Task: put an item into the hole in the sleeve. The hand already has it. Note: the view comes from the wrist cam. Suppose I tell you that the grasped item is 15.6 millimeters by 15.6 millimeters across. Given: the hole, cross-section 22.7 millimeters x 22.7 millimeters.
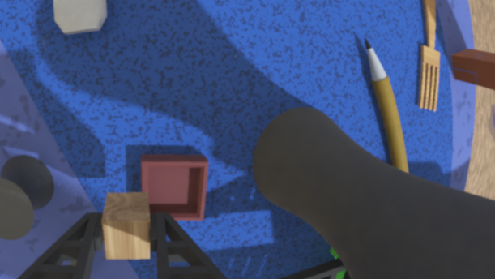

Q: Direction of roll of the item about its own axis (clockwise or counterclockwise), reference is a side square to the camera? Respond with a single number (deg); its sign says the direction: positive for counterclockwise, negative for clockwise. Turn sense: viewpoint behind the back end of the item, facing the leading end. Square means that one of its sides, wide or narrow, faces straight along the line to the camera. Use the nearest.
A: +4
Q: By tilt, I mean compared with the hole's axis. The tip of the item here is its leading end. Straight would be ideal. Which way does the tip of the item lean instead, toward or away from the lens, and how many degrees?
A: Toward the lens, 2°
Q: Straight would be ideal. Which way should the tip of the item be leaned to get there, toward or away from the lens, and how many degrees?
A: Away from the lens, 2°
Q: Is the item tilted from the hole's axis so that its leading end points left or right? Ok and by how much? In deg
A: Left, 2°
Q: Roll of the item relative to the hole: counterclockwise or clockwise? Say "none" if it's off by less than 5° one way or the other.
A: none
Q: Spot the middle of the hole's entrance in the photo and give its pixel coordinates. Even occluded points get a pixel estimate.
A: (174, 192)
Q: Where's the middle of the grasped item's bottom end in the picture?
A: (128, 209)
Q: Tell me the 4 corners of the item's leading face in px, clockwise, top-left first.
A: (108, 193), (146, 192), (146, 225), (110, 225)
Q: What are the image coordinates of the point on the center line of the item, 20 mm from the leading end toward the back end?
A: (126, 239)
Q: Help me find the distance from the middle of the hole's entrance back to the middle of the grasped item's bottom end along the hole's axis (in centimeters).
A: 1.53 cm
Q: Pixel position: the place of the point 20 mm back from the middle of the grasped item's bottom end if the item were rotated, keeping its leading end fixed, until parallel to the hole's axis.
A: (124, 237)
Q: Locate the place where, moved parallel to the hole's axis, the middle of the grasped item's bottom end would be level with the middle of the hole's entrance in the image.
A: (130, 193)
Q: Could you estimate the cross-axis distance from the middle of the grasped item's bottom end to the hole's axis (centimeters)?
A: 1.94 cm
